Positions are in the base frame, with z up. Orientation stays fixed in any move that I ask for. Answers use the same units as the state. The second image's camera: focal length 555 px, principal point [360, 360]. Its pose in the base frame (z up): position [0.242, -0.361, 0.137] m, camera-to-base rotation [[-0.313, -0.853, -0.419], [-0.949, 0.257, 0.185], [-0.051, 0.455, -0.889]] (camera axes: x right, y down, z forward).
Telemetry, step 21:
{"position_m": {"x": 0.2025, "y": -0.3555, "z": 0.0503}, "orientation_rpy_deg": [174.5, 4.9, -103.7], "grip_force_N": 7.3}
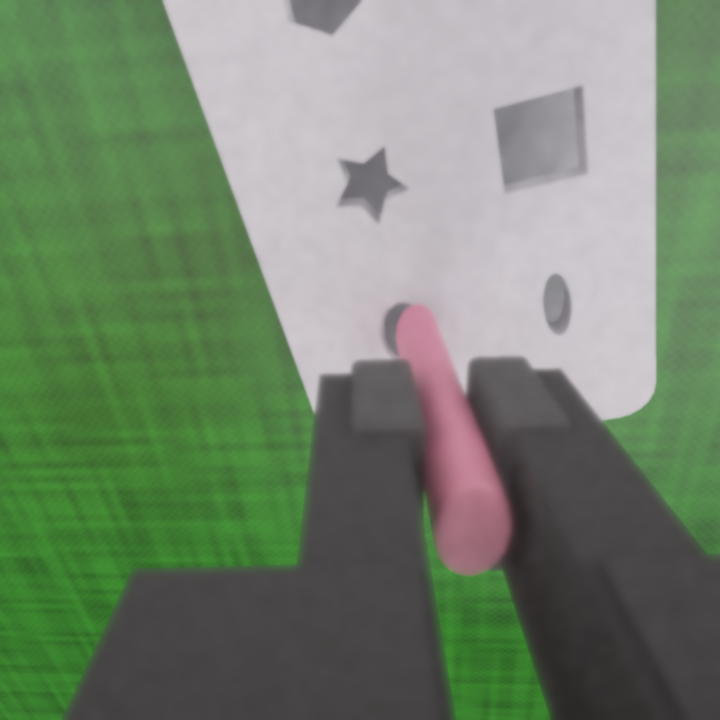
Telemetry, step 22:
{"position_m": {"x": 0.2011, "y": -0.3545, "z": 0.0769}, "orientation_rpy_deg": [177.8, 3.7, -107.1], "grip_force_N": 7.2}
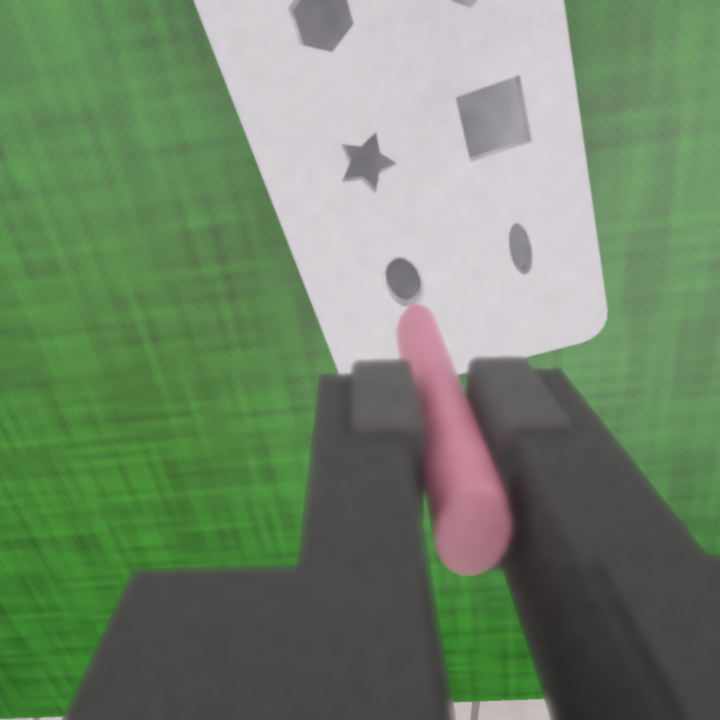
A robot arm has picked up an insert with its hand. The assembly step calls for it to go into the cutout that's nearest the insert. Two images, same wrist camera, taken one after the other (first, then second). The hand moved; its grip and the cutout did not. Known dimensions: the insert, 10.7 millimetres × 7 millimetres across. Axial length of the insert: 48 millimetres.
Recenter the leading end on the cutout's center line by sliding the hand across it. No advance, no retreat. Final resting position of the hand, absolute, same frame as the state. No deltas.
{"x": 0.2009, "y": -0.3526, "z": 0.0769}
